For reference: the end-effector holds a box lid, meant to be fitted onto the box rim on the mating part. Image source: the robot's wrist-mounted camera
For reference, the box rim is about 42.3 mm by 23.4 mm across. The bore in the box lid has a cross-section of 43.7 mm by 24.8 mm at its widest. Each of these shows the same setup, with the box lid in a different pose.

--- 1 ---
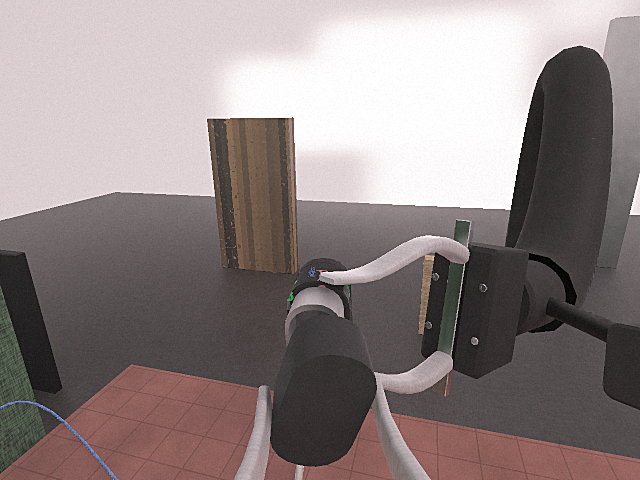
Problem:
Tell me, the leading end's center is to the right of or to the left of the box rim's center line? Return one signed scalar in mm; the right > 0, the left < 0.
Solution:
+2.5

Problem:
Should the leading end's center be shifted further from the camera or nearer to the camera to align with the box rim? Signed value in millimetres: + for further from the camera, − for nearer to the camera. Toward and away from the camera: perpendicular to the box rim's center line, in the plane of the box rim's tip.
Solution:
+0.6

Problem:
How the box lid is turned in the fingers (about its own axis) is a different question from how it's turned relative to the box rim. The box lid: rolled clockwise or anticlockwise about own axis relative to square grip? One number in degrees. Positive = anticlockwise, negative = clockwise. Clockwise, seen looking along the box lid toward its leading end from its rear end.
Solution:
-22

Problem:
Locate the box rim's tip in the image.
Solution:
(315, 352)

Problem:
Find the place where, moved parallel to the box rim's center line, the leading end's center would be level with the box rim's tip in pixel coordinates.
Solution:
(321, 351)

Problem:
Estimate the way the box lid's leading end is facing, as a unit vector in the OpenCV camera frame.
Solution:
[-0.06, -0.36, 0.93]

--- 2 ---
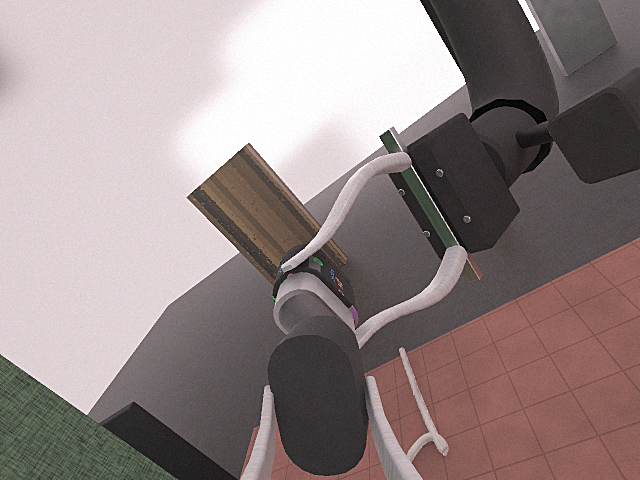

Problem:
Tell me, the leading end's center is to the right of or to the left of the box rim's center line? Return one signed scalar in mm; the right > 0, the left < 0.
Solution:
+4.6

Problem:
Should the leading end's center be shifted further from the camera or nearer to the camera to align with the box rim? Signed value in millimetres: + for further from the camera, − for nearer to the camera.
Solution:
-5.4

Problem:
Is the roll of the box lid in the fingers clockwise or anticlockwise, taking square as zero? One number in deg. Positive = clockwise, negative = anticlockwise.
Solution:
-7

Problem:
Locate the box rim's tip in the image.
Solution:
(315, 328)

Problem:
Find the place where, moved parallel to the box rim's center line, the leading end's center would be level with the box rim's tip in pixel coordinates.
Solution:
(326, 339)

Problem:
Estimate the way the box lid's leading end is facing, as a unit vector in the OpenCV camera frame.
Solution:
[0.18, -0.08, 0.98]

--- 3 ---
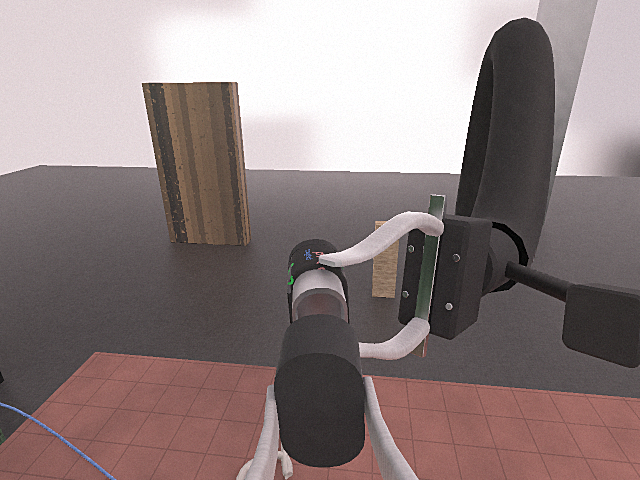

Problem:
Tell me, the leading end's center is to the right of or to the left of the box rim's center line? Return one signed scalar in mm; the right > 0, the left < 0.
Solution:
-1.0

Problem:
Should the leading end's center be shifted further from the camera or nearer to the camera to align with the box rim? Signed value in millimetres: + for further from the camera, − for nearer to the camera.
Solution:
-2.4

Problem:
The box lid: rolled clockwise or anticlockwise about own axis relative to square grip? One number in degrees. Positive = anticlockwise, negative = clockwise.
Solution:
0

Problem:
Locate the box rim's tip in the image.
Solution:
(321, 332)

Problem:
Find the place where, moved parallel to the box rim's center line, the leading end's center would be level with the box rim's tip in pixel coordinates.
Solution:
(319, 337)

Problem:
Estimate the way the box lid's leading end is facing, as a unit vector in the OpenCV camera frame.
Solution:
[0.03, -0.34, 0.94]

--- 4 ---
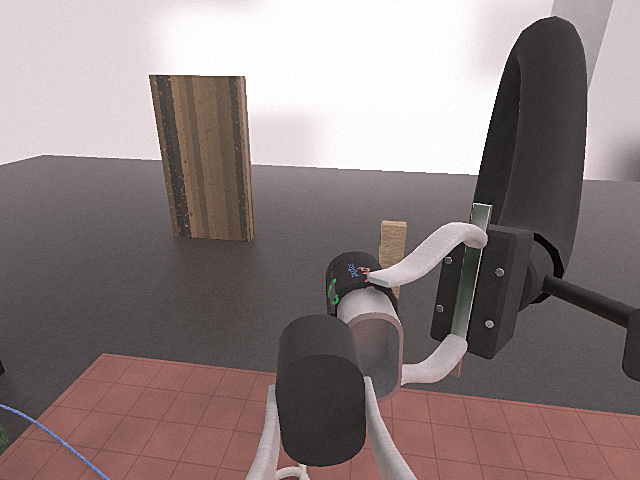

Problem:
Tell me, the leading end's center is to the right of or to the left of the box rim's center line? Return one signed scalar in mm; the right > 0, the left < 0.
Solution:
-20.6

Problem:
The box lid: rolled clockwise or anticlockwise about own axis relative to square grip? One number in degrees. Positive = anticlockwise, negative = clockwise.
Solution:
0

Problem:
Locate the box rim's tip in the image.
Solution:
(372, 360)

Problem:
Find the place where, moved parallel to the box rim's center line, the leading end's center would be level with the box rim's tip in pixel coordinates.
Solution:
(318, 366)

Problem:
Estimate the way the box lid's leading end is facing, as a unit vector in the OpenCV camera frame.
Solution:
[-0.06, -0.36, 0.93]

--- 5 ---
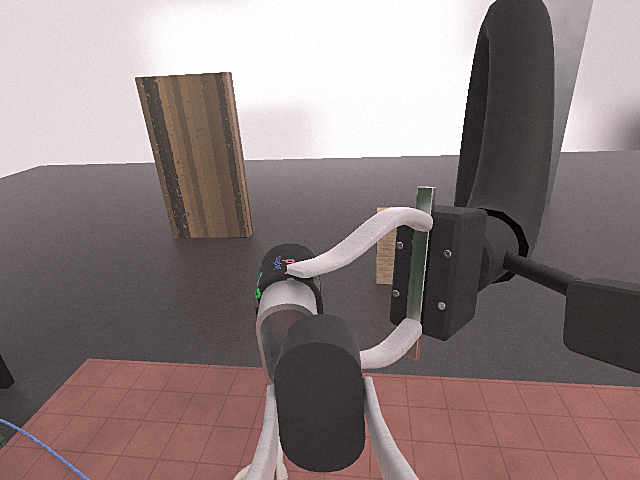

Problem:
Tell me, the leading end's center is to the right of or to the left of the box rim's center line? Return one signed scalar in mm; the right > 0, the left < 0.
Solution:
+12.1

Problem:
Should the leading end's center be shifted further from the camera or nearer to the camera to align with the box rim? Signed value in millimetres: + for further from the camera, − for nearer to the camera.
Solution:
-6.3

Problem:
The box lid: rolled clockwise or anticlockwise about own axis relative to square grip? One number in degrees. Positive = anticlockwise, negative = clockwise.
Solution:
0

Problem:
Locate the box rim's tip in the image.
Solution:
(290, 351)

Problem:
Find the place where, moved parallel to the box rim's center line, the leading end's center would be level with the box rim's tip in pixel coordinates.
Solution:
(322, 363)

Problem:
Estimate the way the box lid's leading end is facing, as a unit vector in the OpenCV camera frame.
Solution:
[0.04, -0.20, 0.98]

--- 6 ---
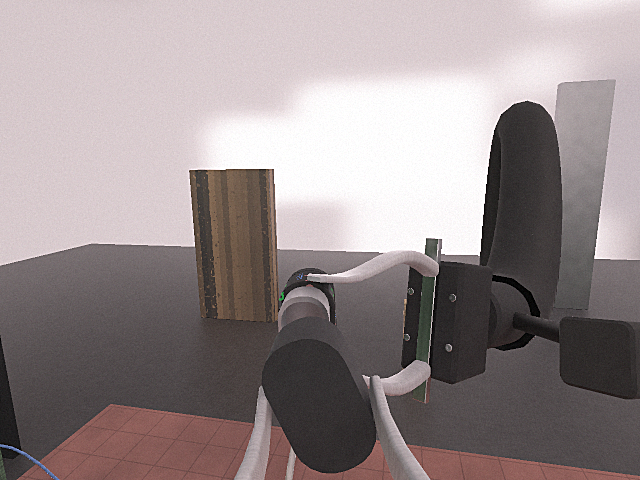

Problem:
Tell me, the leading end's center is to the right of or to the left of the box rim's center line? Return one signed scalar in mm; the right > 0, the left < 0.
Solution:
+8.6

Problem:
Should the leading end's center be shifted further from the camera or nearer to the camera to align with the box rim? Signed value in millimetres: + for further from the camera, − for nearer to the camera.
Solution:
-0.5

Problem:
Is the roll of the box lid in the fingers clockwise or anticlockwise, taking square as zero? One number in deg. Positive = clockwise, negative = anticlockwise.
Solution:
-21

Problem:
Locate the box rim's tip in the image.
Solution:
(304, 341)

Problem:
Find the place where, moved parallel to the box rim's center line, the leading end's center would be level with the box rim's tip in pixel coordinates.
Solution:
(323, 344)

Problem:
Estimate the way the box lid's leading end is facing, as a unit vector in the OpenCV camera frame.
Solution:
[0.03, -0.12, 0.99]

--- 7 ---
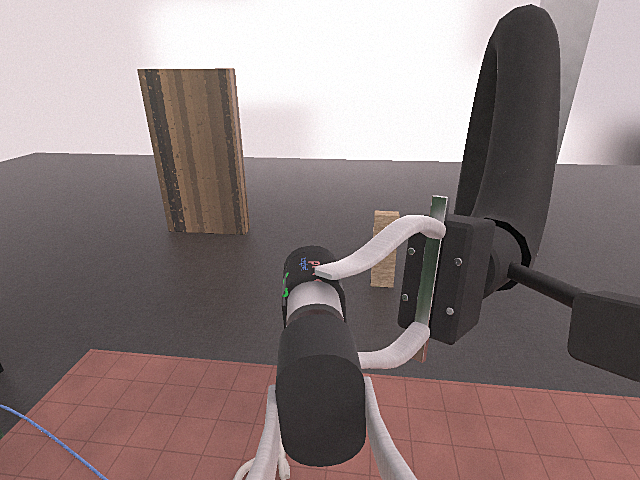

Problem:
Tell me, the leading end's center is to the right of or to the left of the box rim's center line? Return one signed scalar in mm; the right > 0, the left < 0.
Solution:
0.0

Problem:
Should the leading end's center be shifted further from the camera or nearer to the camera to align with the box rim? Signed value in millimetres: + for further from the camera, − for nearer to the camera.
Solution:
0.0

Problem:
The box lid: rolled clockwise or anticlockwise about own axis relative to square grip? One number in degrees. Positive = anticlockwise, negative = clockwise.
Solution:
0

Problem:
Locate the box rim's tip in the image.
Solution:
(317, 348)

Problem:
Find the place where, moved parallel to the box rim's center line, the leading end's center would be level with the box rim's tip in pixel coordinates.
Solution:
(317, 348)

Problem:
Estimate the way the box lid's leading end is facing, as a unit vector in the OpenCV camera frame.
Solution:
[-0.06, -0.36, 0.93]

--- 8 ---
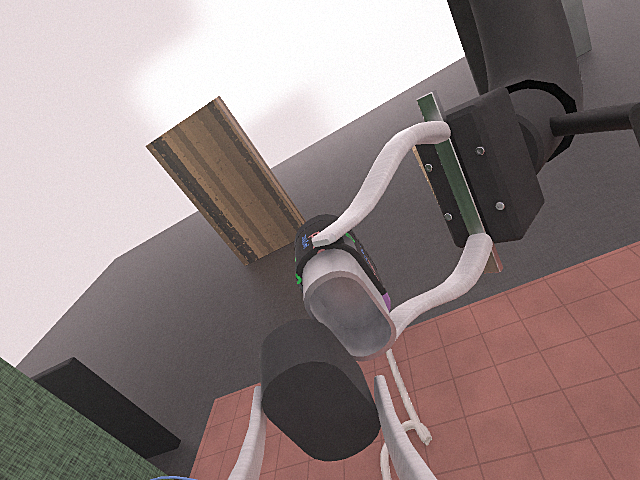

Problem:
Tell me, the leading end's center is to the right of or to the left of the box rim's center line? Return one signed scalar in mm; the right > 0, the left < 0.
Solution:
-16.9

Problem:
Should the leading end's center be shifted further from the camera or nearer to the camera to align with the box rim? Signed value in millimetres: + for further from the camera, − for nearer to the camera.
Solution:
-17.3

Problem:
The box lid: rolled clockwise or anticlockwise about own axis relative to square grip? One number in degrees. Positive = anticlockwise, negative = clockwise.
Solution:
+29

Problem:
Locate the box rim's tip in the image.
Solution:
(351, 318)

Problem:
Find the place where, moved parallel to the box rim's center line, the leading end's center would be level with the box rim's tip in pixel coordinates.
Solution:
(313, 363)

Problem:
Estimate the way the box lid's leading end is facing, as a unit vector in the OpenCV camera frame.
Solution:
[-0.17, -0.38, 0.91]
